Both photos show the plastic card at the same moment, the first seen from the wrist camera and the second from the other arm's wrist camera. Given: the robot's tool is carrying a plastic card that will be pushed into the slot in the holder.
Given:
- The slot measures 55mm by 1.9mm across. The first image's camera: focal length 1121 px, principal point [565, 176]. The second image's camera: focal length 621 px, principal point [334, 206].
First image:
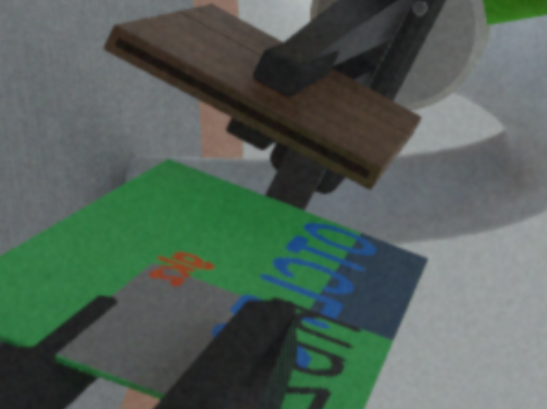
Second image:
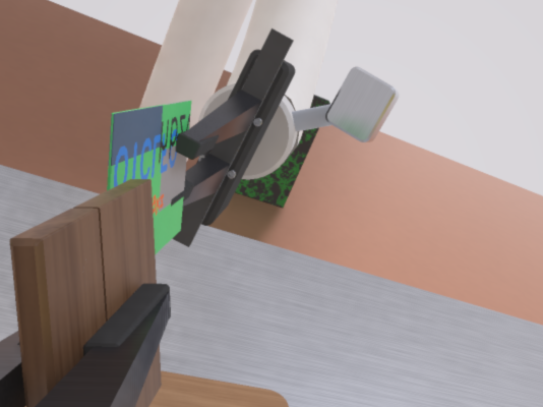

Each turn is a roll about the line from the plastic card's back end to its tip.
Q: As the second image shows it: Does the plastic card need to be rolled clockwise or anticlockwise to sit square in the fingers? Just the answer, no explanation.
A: Clockwise
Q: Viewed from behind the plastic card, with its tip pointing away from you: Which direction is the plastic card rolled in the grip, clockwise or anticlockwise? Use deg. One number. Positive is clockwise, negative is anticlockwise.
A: 20.5
